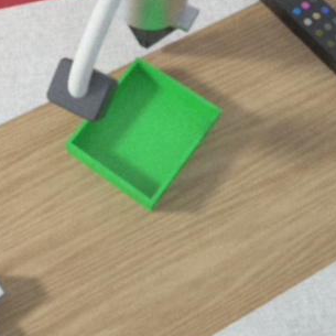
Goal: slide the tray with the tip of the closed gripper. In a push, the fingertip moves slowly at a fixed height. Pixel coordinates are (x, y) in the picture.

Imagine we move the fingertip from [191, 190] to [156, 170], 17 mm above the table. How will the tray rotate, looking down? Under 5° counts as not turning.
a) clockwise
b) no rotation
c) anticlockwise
a
